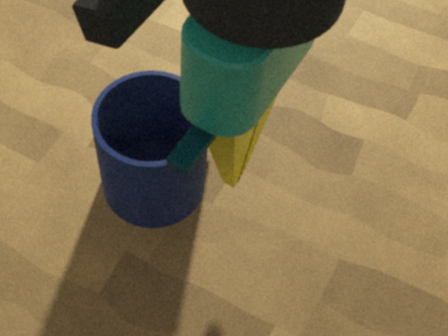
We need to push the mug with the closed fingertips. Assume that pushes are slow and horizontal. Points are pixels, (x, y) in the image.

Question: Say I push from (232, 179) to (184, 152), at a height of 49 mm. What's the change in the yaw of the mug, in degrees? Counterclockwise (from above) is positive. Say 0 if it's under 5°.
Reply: 0
